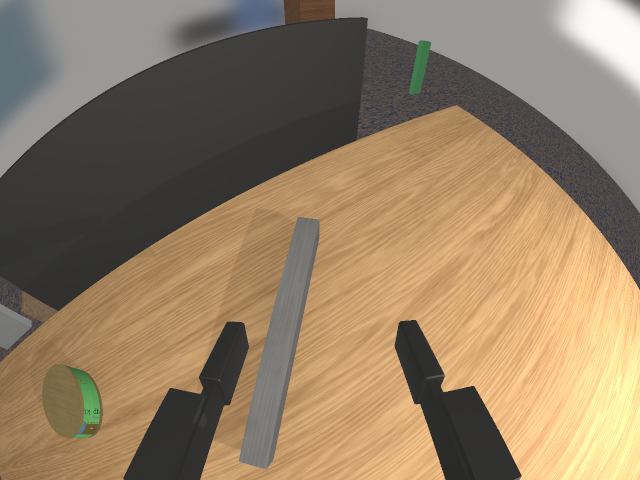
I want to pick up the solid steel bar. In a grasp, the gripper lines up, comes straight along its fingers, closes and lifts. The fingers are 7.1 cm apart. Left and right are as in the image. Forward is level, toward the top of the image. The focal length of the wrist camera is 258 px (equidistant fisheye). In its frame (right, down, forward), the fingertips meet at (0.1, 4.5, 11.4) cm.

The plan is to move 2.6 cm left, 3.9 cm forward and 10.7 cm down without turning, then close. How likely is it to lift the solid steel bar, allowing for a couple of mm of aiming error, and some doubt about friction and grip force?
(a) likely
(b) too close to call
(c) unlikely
a
